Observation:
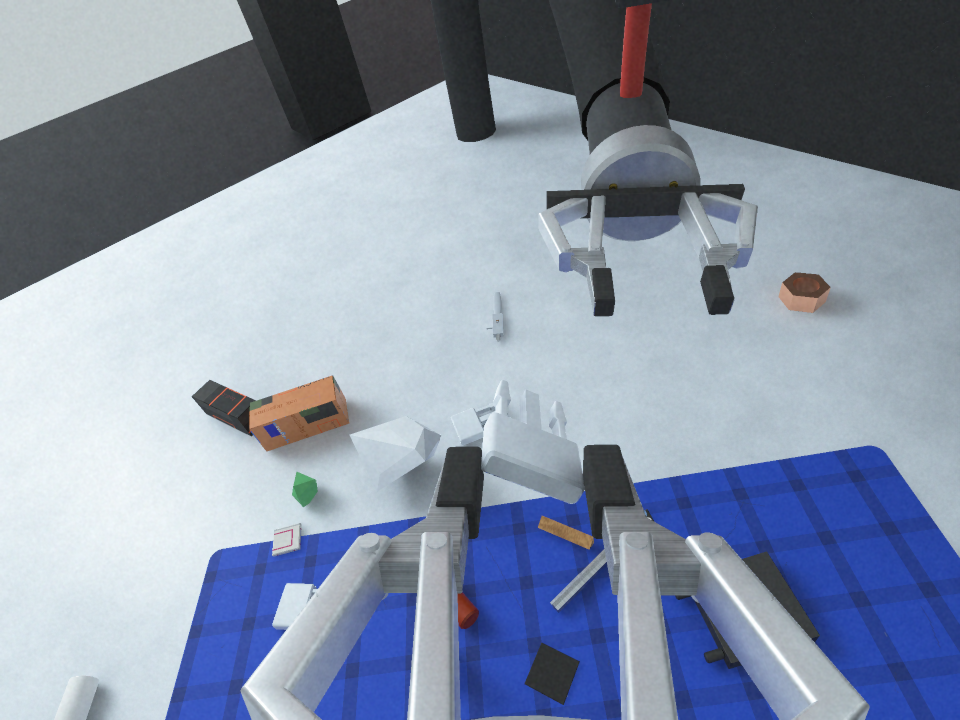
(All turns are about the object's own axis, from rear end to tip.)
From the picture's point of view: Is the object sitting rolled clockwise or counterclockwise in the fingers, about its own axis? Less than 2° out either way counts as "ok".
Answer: clockwise
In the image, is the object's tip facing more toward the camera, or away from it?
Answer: away
